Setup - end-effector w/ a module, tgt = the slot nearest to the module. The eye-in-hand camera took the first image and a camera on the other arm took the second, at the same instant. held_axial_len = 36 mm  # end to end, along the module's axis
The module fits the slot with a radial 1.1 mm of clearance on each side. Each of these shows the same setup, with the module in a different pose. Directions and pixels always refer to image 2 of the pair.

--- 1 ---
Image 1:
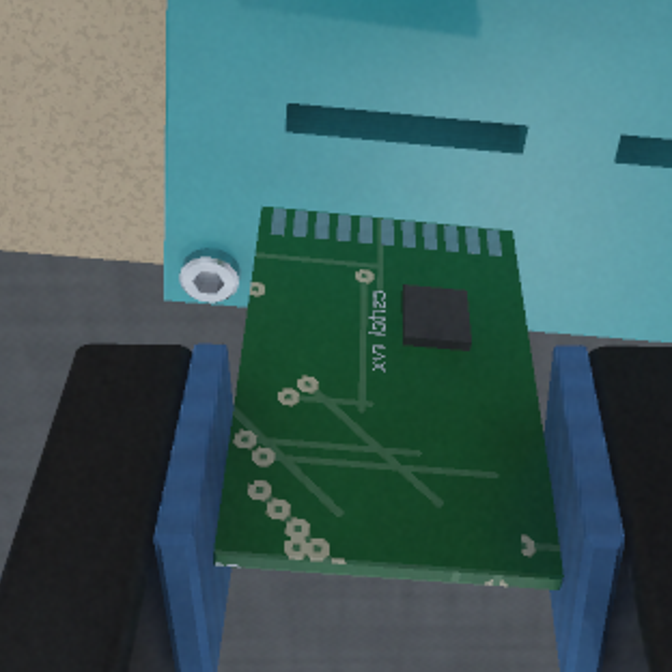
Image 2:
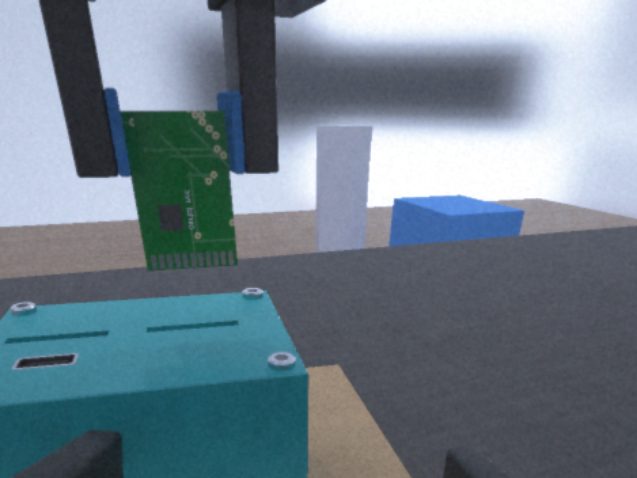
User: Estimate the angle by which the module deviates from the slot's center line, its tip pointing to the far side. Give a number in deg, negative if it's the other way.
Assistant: -1.8

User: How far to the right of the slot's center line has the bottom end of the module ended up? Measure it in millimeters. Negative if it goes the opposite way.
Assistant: 2.0

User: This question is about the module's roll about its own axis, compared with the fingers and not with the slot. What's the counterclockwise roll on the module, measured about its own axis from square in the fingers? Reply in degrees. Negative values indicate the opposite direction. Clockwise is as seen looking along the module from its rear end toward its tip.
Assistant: -7.5

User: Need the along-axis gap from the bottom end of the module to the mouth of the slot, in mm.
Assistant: 16.8 mm

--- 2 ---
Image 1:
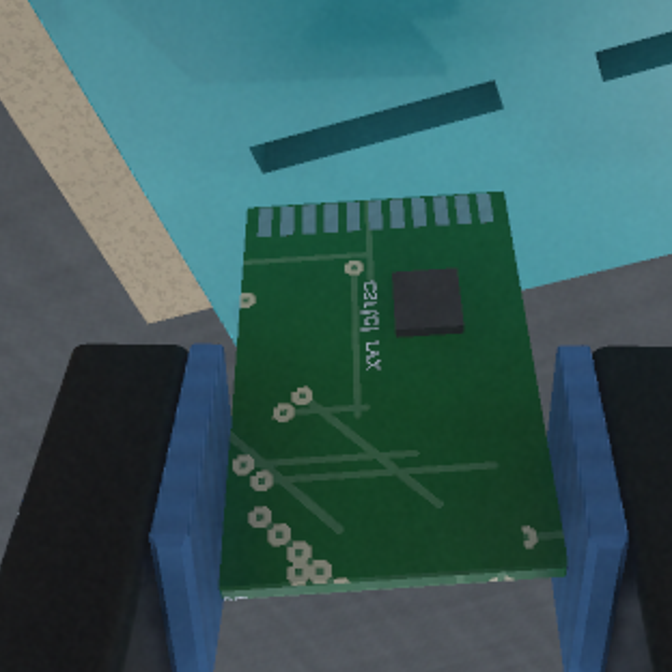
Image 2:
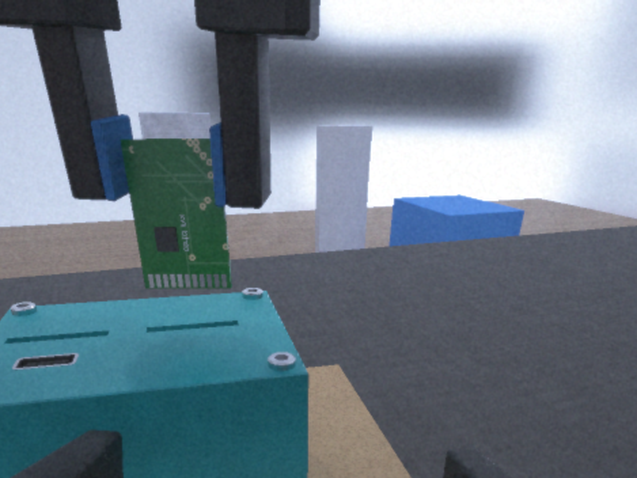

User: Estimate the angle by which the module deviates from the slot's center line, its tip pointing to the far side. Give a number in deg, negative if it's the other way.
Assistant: -4.1

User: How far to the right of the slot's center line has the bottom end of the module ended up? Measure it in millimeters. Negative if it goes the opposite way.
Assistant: 0.1

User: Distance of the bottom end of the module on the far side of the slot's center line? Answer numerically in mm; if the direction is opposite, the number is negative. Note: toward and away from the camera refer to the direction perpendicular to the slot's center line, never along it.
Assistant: 0.3

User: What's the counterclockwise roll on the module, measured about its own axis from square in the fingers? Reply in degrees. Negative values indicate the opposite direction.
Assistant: 2.8

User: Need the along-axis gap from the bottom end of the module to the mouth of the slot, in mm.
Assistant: 11.1 mm

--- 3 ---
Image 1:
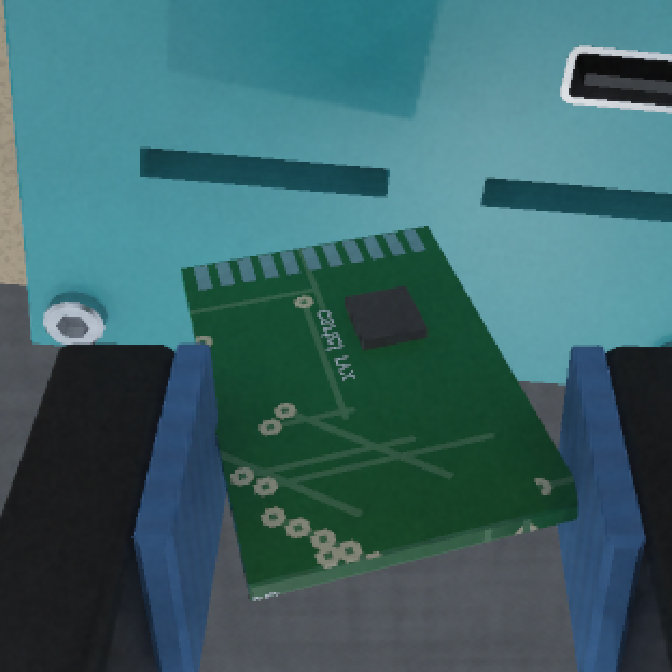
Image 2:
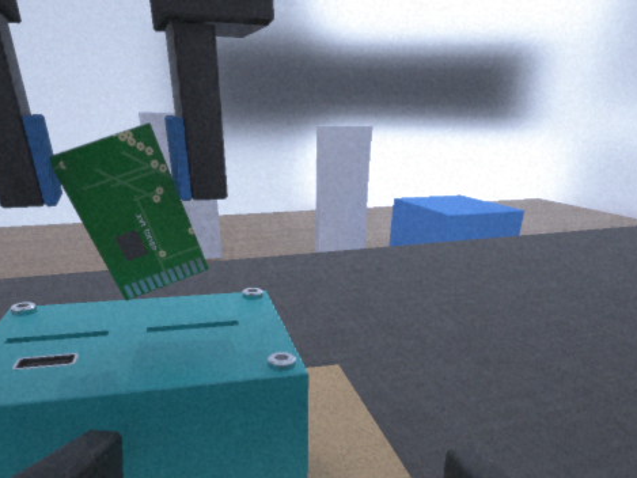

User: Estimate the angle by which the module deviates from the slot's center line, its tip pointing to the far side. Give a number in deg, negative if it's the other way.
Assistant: 6.7

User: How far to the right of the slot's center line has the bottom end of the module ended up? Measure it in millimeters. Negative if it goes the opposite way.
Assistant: -5.3

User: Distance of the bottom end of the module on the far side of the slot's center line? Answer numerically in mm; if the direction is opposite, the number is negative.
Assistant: -0.5

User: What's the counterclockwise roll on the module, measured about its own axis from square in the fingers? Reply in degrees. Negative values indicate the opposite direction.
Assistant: 0.8

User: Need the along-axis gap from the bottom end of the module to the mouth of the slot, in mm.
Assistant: 12.9 mm

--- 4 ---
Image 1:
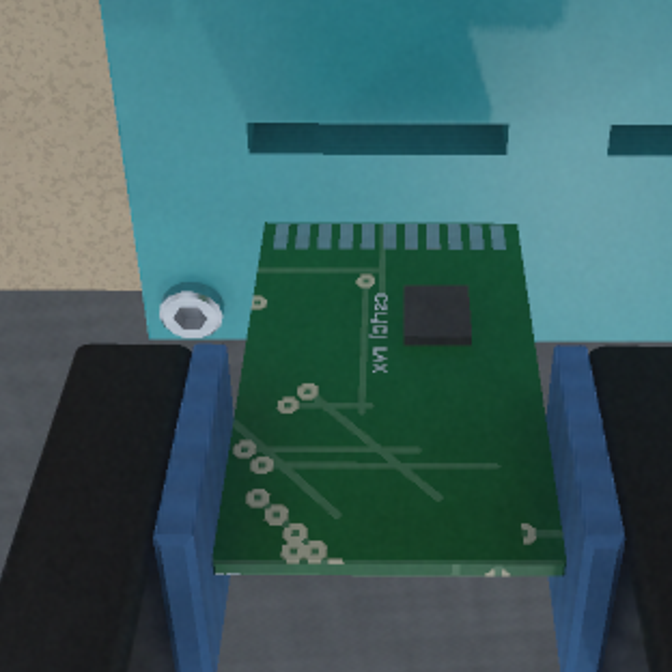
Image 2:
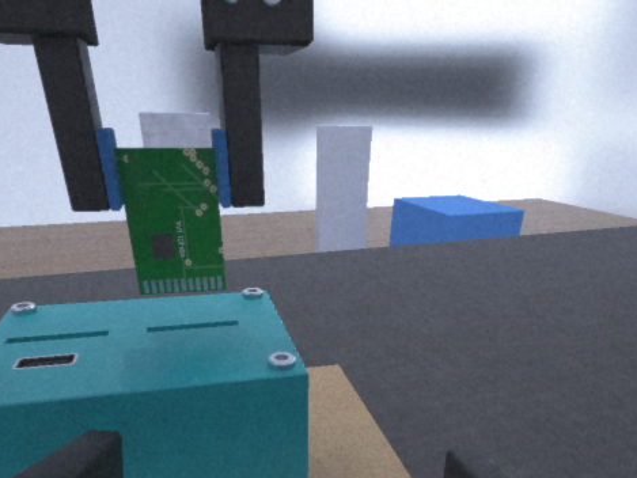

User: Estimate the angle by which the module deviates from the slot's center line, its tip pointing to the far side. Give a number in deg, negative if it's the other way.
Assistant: 0.0

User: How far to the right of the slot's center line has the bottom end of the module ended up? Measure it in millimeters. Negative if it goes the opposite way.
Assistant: -1.3

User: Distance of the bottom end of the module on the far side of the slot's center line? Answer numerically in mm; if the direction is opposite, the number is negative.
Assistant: 4.0

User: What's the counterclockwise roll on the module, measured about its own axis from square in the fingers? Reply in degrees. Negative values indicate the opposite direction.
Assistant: 0.0

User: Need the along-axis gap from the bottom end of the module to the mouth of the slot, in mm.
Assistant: 9.0 mm

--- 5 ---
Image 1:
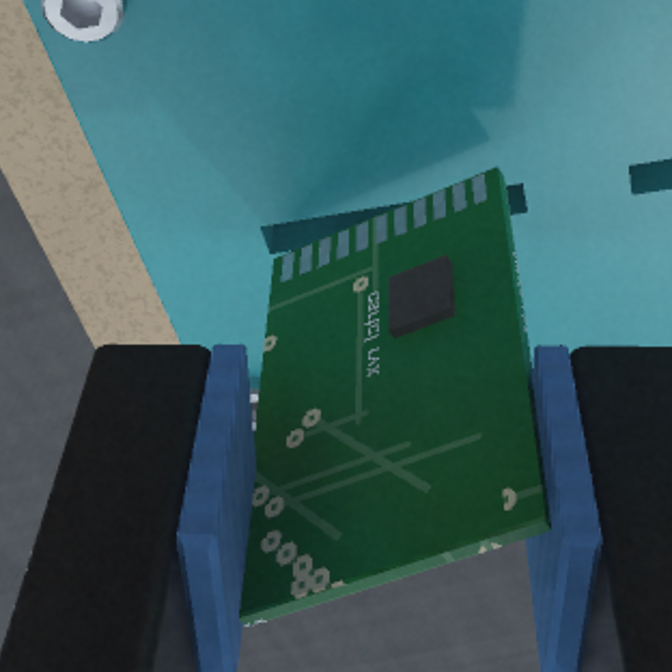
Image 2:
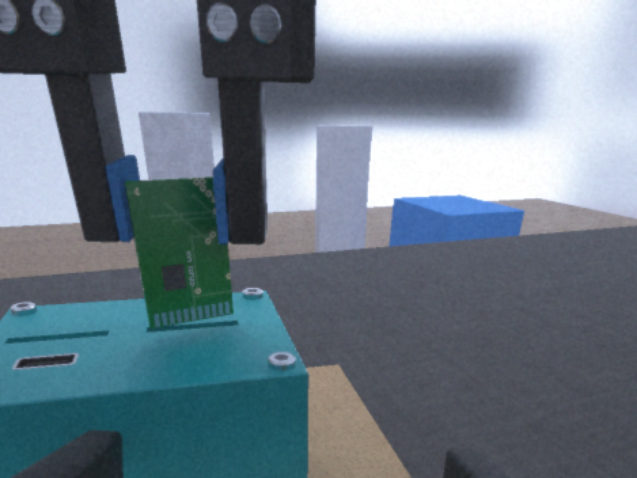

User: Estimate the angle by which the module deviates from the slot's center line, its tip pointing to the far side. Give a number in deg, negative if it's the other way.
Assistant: -0.1

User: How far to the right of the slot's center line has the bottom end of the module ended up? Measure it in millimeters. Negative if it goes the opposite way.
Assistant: 0.1

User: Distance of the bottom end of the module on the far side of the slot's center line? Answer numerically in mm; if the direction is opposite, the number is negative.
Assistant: -2.8

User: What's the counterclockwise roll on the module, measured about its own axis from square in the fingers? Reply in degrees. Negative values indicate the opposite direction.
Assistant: 28.4

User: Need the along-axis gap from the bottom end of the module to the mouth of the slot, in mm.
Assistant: 2.8 mm
